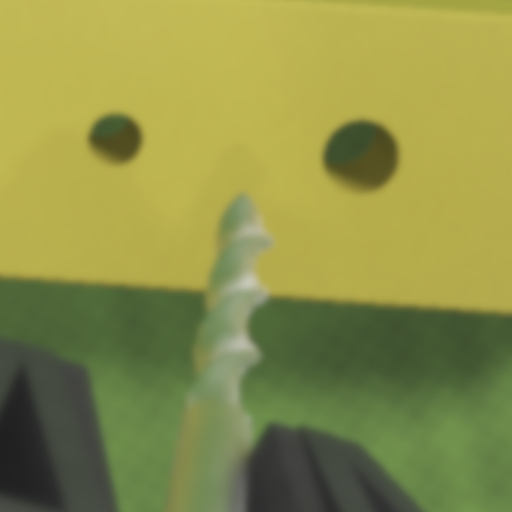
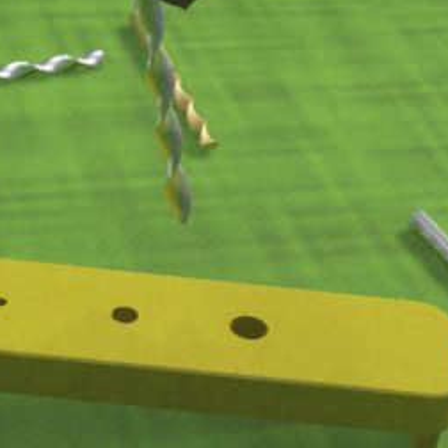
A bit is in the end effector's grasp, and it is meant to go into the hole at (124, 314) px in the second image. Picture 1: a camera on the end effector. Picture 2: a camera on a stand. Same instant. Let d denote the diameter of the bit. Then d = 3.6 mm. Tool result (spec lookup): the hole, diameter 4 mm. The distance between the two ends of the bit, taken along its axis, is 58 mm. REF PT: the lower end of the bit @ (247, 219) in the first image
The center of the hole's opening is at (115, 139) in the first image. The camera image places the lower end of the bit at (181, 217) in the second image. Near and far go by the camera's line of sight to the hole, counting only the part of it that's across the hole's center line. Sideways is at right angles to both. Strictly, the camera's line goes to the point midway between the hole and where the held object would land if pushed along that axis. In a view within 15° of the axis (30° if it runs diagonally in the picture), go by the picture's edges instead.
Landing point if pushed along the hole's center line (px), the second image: (169, 317)

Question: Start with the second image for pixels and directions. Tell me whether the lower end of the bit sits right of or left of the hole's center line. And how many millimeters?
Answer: 6 mm right
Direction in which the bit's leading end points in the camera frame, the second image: [0.13, 0.81, 0.57]
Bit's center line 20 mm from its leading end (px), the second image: (161, 91)
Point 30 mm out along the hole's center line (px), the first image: (177, 288)

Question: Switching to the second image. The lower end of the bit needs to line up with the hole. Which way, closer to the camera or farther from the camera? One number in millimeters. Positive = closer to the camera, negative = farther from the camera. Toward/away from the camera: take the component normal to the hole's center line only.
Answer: 0

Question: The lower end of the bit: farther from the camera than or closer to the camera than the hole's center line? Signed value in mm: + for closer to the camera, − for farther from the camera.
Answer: 0
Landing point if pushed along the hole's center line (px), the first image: (203, 140)
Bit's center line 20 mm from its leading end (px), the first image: (229, 338)

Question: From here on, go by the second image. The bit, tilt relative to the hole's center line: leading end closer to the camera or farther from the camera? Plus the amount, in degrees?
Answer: 2 degrees farther

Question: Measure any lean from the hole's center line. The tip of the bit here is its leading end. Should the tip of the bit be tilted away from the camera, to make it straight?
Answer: No

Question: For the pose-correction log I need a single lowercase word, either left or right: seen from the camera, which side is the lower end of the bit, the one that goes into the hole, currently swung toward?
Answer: right
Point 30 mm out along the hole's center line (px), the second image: (142, 134)
